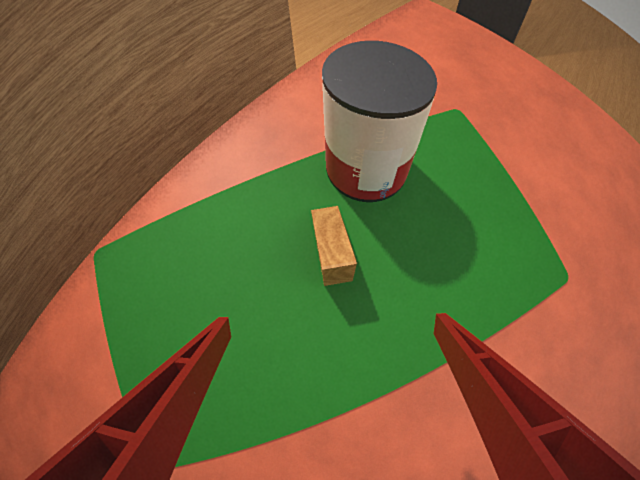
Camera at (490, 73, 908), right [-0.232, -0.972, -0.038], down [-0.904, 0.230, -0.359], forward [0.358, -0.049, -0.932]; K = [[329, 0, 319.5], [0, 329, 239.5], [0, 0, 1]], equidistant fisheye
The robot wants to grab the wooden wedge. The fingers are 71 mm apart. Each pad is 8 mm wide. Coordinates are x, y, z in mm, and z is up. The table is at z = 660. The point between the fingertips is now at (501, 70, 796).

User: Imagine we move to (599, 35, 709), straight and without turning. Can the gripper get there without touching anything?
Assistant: Yes.
